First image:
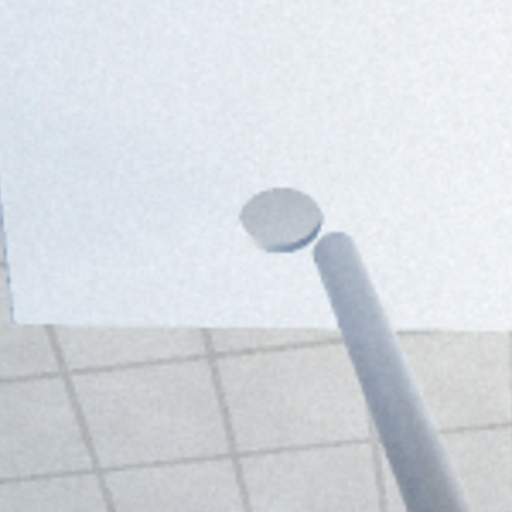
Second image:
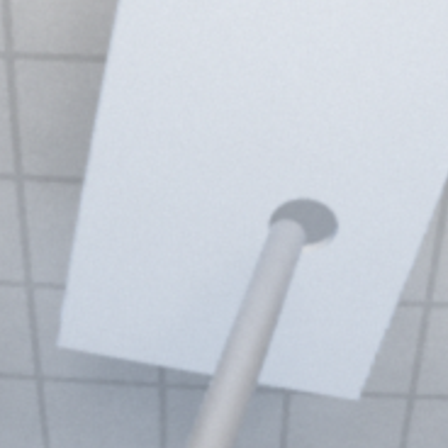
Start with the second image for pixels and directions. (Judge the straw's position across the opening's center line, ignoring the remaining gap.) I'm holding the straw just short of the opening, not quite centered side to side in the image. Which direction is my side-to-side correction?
Rightward.
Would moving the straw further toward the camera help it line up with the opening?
No
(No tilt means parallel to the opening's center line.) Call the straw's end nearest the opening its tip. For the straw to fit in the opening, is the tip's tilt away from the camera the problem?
Yes
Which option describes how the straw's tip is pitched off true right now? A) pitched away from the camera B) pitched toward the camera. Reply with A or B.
A
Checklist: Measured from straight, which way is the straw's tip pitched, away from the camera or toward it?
The tip is pitched 9° away from the camera.
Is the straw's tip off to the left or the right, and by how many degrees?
The right, 10°
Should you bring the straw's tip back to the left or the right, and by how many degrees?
The left, 10°
